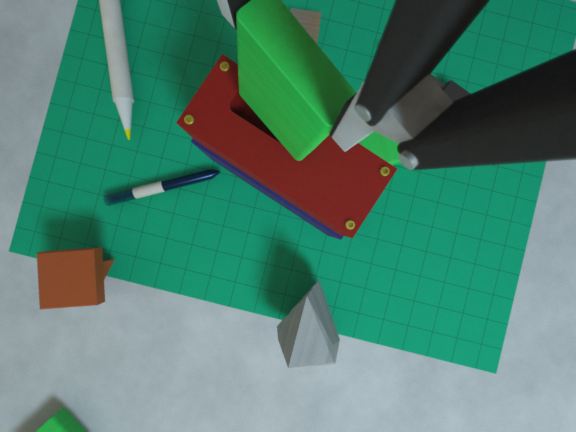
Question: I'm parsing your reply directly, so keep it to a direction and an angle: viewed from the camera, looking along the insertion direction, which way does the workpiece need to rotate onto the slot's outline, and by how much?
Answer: counterclockwise 15°

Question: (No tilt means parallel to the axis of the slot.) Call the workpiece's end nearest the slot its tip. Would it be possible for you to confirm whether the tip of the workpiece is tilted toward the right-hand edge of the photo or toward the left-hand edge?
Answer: It is tilted toward the left-hand edge.

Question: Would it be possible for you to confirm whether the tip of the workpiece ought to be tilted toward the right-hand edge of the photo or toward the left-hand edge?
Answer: It ought to be tilted toward the right-hand edge.

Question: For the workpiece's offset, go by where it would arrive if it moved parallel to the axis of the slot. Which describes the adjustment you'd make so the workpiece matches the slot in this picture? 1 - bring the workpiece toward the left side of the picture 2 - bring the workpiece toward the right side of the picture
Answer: 1

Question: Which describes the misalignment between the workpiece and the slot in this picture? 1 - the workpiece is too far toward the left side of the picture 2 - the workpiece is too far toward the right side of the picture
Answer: 2
